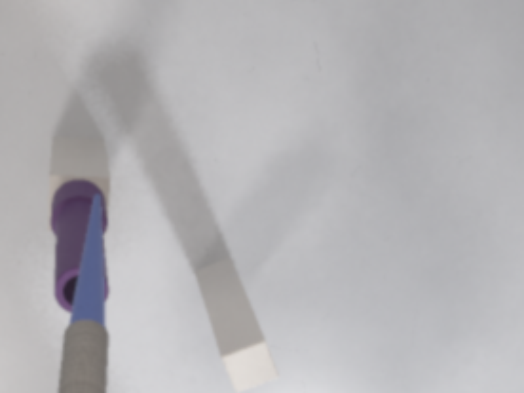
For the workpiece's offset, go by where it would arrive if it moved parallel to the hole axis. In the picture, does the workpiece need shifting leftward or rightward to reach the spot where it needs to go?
It needs shifting leftward.
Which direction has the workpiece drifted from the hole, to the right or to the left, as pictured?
It has drifted to the right.
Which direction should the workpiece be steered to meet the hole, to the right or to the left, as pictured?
It should be steered to the left.
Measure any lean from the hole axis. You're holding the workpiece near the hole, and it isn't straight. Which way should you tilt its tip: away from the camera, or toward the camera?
away
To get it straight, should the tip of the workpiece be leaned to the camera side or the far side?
Lean it 12° to the far side.
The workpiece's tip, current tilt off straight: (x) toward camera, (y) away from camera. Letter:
x
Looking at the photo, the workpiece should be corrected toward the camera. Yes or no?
No
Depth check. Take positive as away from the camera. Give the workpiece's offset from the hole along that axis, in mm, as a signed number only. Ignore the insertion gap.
-31
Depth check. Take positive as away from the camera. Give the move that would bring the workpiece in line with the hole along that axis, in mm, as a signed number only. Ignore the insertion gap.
+31
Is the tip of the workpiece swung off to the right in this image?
Yes.
